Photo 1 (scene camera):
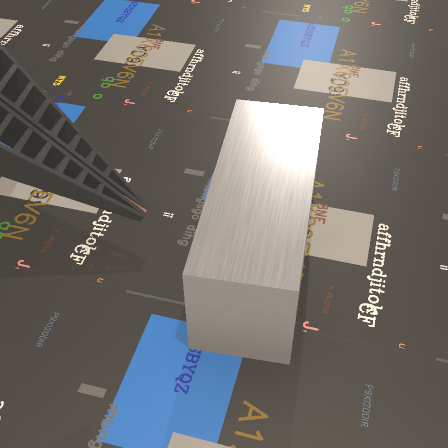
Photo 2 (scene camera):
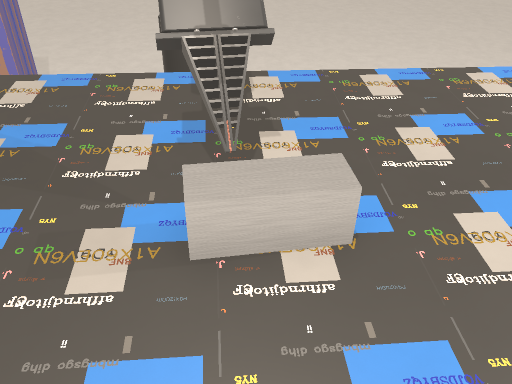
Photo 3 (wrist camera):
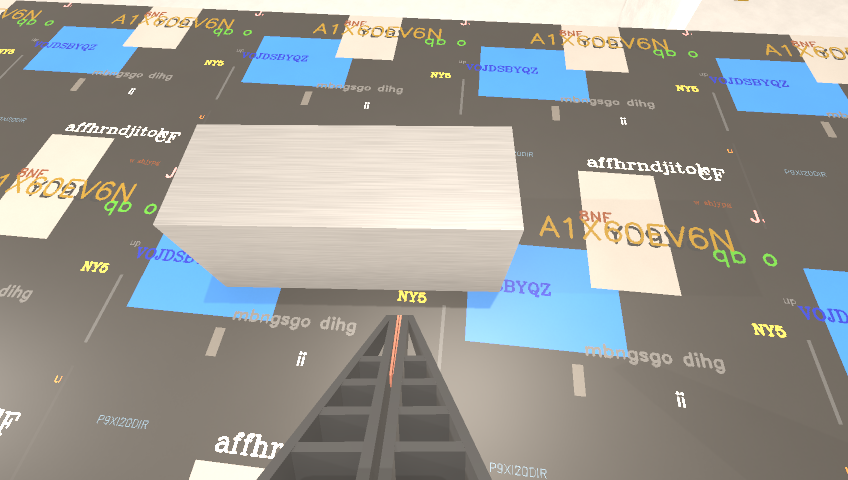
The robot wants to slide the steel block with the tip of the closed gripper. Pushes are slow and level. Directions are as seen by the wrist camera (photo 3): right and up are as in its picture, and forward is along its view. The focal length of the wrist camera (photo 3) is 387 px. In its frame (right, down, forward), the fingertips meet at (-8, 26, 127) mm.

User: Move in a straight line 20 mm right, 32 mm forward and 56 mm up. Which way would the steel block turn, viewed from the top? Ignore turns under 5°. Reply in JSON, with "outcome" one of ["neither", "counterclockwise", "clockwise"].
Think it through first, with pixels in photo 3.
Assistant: The push goes from (399, 320) to (452, 167).
In photo 3, it goes mostly up.
The center of mass is at (357, 213). Projected to the push's height, it's at (349, 187).
The push's line passes right of the center of mass.
Pushing up, right of the center of mass, turns it counterclockwise.
Answer: {"outcome": "counterclockwise"}
